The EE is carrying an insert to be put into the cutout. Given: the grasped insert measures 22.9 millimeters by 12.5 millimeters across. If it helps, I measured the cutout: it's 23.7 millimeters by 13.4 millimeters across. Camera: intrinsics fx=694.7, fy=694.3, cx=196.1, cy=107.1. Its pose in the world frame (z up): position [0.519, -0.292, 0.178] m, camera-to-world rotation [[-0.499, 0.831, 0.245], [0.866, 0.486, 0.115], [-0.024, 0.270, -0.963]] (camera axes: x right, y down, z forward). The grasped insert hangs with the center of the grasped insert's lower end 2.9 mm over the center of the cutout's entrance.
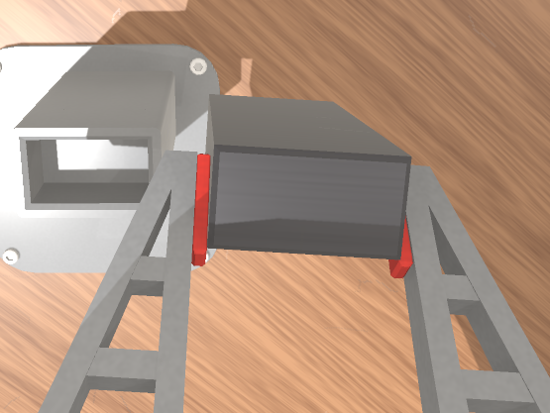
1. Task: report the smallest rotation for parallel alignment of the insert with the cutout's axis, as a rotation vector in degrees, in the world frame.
[-3, 7, 0]
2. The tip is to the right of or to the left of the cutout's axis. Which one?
right
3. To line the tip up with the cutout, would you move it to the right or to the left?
left
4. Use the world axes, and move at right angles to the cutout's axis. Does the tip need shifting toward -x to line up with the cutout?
no
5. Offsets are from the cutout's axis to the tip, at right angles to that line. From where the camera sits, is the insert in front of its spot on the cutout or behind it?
in front
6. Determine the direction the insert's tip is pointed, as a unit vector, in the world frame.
[0.12, 0.05, -0.99]
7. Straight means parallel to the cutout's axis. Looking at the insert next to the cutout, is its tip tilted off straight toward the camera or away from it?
Its tip is tilted off away from the camera.
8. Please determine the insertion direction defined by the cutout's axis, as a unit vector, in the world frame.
[0.00, 0.00, -1.00]
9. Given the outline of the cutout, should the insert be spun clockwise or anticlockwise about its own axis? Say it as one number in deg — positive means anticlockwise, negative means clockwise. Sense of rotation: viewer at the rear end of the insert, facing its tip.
4
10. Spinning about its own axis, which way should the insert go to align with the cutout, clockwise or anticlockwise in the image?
It should go anticlockwise.
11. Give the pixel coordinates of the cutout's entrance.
(87, 173)
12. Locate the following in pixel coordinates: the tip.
(268, 130)
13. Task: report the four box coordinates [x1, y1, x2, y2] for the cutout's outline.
[24, 140, 149, 205]
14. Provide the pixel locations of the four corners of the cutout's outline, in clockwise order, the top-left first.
(24, 141), (146, 140), (149, 205), (29, 205)
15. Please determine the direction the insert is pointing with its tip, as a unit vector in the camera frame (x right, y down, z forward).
[0.01, -0.14, 0.99]
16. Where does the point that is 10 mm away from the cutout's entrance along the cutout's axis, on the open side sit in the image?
(77, 193)
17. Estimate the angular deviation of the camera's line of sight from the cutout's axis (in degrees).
23 deg
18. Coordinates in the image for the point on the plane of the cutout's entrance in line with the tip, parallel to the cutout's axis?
(267, 126)
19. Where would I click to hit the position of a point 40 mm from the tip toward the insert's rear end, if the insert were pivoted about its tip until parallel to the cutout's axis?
(291, 222)
